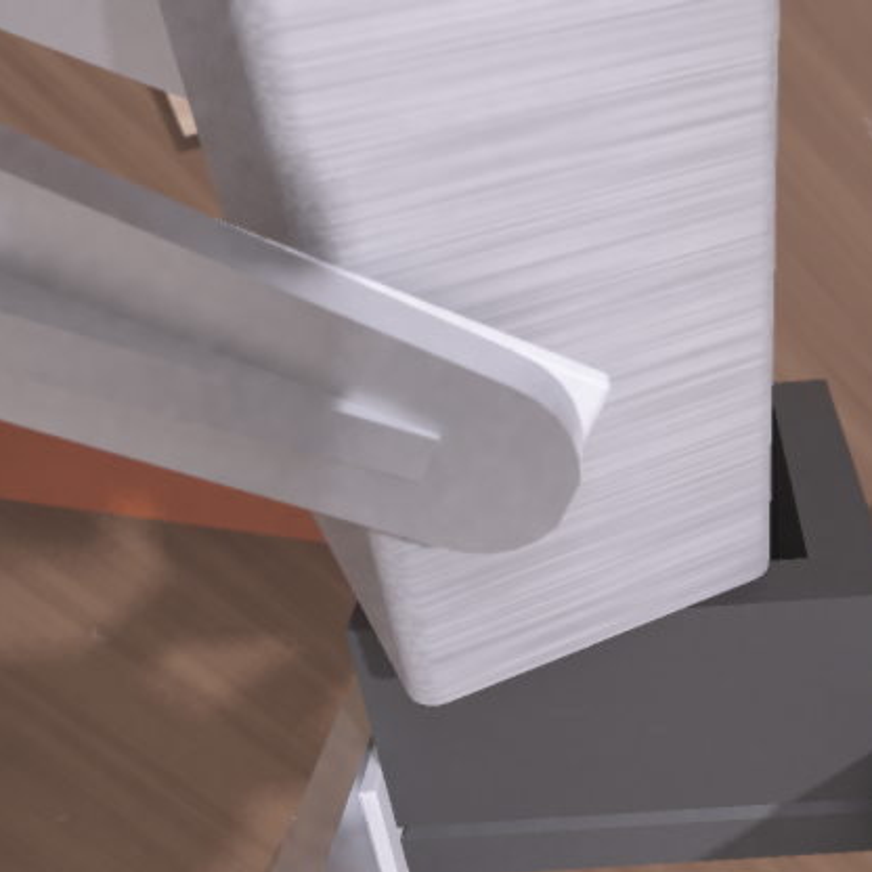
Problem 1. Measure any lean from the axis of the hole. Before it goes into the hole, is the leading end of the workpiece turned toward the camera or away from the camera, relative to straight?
away

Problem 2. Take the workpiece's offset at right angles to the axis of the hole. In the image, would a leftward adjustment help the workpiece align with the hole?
No

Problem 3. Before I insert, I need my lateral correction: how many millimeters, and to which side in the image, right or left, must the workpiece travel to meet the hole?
8.8 mm, right

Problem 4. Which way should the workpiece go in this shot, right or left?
It should go right.

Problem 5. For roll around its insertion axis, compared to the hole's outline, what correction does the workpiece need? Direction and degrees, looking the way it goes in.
Clockwise 28°

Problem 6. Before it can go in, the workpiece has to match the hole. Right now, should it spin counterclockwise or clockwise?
clockwise

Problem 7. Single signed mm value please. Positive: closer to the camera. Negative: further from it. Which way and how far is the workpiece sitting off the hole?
11.9

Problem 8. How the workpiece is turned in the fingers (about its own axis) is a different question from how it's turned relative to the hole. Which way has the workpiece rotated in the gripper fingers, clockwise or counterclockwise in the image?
Counterclockwise

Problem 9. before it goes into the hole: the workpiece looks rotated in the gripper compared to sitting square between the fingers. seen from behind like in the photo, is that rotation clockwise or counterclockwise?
counterclockwise

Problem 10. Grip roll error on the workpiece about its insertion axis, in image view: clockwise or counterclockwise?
counterclockwise
